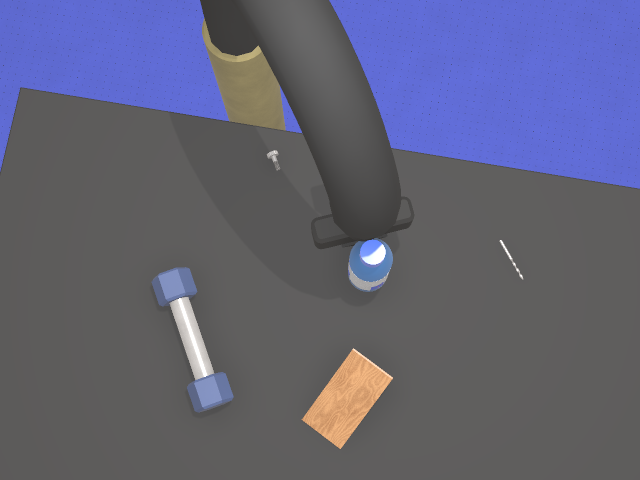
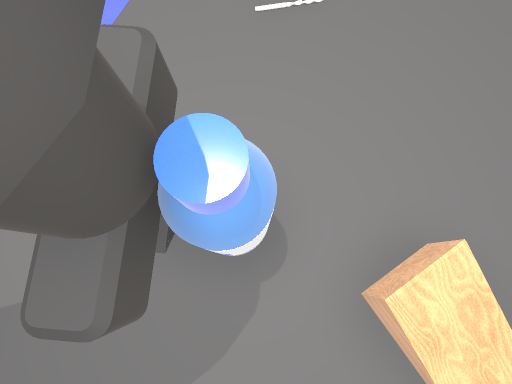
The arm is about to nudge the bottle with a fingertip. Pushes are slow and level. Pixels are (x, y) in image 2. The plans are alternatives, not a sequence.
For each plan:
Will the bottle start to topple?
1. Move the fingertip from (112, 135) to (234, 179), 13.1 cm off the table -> Yes
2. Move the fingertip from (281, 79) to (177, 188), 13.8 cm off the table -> Yes
